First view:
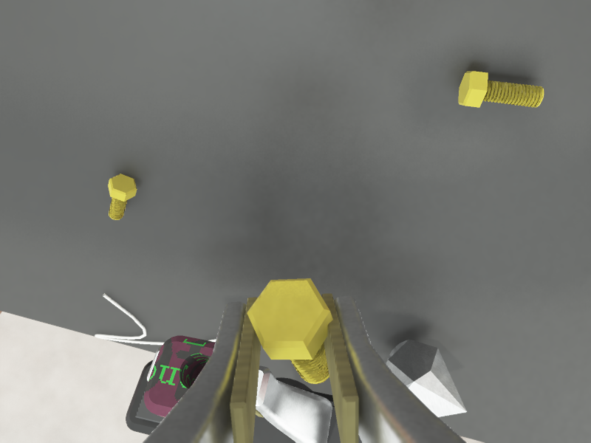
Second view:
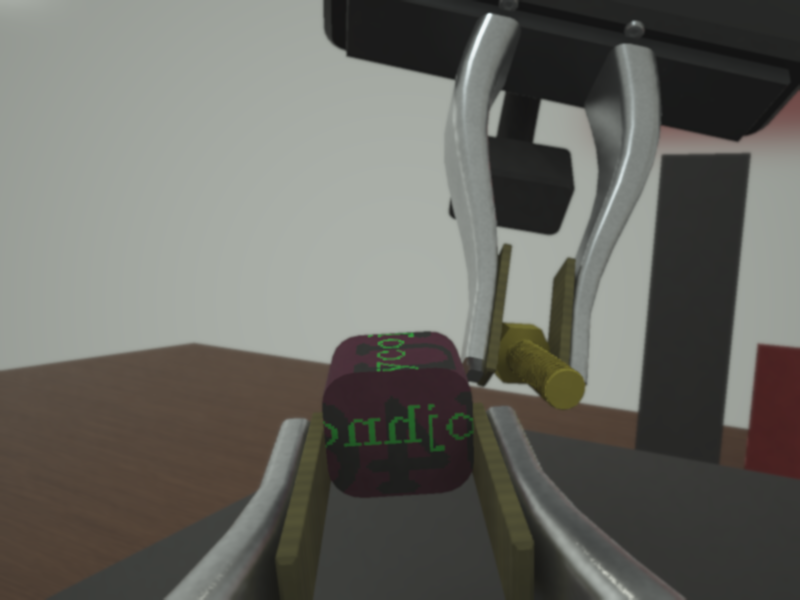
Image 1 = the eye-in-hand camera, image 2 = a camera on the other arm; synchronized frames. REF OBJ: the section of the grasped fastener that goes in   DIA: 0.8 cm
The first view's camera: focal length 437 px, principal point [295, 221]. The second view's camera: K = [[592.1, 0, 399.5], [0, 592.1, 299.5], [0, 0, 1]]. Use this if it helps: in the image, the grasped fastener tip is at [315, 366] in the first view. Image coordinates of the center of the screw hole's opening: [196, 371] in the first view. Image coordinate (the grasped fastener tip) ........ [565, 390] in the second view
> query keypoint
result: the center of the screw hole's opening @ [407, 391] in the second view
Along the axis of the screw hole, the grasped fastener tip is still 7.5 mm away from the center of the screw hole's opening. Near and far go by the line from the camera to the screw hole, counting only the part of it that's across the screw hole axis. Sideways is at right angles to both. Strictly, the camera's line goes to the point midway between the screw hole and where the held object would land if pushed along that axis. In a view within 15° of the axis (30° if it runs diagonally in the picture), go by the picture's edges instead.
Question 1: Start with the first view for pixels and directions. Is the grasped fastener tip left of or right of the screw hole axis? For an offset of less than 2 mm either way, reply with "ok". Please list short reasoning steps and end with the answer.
Tip at [315, 366], screw hole at [196, 371]
Gap along the axis ≈ 7.5 mm
Pushed straight in, it lands at [317, 373]
Its miss has a component of 121.3 px right
Scale that way ≈ 4.19 px/mm
Offset = 121.3 / 4.19 = 28.9 mm
Answer: right
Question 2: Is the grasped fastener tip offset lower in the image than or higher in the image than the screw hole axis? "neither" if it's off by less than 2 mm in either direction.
neither
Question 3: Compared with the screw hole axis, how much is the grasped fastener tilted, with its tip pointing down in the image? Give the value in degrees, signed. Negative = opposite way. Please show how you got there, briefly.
Tip at [315, 366]
20 mm back along its center line: [296, 329]
If it were straight, that would be at [308, 340]
The difference has a component of 11.6 px up in the image
At about 5.5 px/mm, that's 11.6 / 5.5 = 2.1 mm
Its back end leans asin(2.1 / 20) = 6° that way, so its tip points down in the image
Answer: 6
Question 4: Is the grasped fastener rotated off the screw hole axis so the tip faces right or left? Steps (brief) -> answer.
Tip at [315, 366]
20 mm back along its center line: [296, 329]
If it were straight, that would be at [308, 340]
The difference has a component of 12.1 px left
At about 5.53 px/mm, that's 12.1 / 5.53 = 2.2 mm
Its back end leans asin(2.2 / 20) = 6° that way, so its tip points right
Answer: right
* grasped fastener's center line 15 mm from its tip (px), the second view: [534, 366]
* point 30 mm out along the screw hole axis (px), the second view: [402, 333]
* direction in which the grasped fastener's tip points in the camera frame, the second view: [0.15, 0.18, -0.97]
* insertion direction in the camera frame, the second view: [0.03, 0.27, -0.96]
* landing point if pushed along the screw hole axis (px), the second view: [579, 408]
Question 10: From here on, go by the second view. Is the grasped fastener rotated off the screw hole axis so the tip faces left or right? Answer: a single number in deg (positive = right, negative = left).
9
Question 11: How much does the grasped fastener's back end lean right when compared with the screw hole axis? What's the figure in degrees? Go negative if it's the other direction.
-9
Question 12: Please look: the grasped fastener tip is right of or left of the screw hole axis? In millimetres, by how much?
25.1 mm right
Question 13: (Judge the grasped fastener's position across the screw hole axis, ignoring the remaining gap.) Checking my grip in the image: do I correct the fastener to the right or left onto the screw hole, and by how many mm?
Left, 25.1 mm
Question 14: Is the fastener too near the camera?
No
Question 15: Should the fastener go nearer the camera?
Yes
